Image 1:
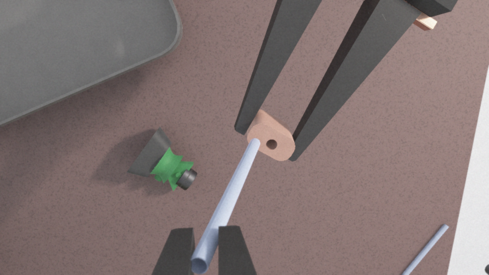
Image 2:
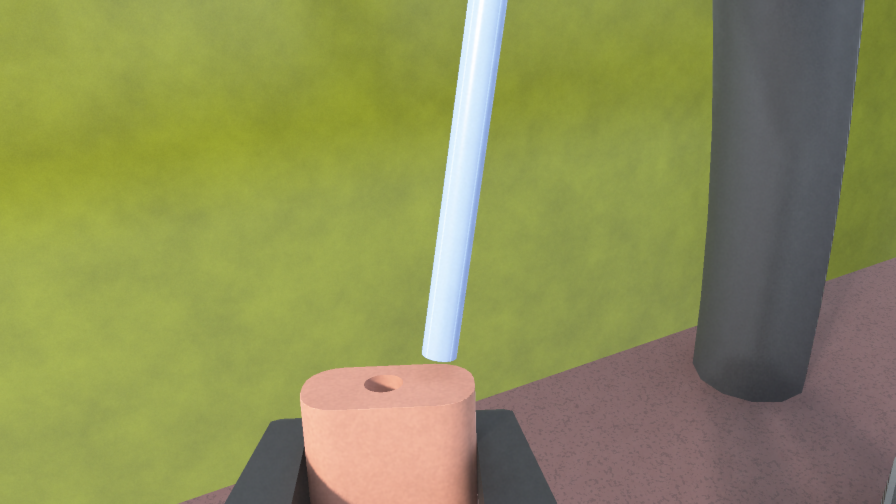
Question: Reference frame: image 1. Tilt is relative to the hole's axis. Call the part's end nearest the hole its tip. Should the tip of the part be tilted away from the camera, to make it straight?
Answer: No
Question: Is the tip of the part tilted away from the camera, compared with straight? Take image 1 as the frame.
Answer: Yes
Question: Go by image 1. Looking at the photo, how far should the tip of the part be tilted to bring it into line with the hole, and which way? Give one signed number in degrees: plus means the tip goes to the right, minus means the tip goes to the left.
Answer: -9°
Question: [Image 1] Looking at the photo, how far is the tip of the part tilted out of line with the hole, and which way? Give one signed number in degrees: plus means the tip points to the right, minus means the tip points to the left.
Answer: 9°
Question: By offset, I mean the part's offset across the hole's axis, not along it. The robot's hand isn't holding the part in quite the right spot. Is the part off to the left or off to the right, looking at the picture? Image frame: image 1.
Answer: It's off to the left.
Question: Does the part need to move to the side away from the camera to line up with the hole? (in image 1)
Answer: Yes
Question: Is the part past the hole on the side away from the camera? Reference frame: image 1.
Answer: No
